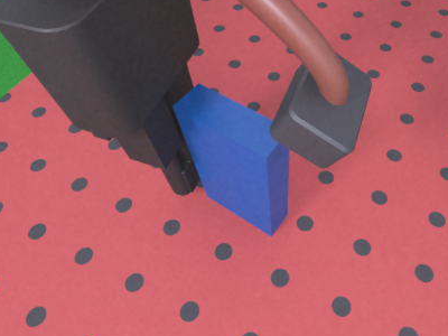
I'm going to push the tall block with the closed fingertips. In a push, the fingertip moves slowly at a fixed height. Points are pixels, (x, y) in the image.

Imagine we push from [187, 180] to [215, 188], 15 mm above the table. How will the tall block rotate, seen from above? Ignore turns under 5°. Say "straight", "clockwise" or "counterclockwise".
straight
